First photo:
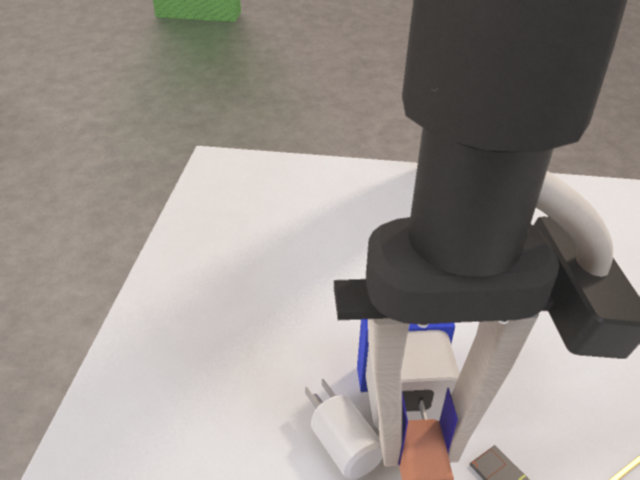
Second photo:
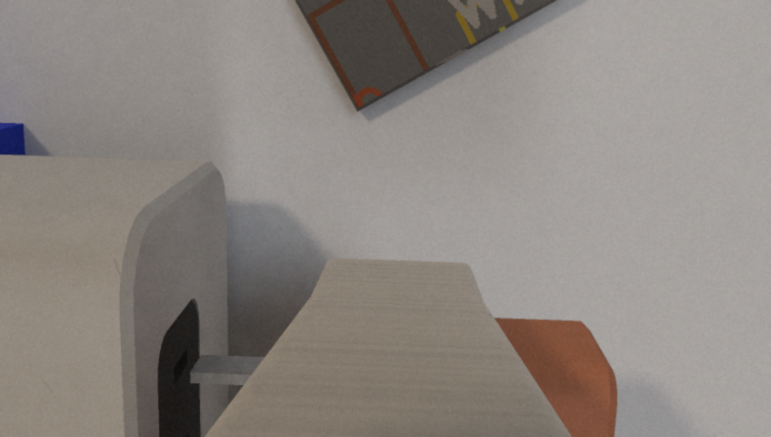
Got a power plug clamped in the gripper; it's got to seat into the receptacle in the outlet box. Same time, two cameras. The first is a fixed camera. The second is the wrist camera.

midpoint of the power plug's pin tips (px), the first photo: (410, 403)
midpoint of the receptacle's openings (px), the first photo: (410, 401)
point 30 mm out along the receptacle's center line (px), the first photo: (420, 445)
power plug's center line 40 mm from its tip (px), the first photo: (424, 464)
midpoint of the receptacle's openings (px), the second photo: (181, 409)
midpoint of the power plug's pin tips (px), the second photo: (194, 411)
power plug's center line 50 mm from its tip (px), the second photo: (557, 425)
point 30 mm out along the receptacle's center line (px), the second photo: (399, 417)
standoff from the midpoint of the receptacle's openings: 1.7 mm
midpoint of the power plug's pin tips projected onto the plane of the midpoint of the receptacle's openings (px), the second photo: (181, 411)
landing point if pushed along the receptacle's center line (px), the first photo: (410, 401)
